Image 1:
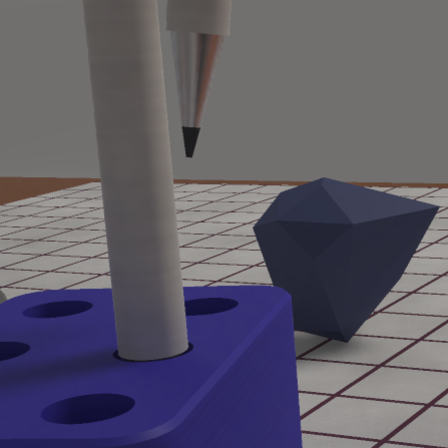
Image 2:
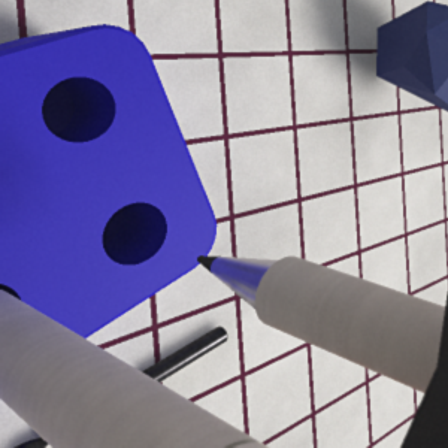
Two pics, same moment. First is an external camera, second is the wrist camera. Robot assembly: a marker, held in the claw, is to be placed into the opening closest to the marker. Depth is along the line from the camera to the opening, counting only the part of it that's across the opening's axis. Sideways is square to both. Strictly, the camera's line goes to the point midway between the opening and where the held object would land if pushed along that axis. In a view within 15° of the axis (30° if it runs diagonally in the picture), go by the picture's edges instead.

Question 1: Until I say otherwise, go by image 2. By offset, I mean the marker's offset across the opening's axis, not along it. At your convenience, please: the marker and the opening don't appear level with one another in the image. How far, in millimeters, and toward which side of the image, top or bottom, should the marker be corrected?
Toward the top, 1 mm
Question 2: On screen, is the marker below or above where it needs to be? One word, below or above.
below
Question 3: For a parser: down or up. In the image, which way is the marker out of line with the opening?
down
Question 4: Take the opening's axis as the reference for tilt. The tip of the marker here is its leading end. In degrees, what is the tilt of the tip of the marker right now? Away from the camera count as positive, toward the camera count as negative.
-8°
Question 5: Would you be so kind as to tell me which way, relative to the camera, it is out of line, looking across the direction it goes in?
Toward the camera
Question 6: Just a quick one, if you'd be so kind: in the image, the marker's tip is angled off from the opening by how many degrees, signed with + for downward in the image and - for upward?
-2°
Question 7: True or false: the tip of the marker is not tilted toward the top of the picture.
False
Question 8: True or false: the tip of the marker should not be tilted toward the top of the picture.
True
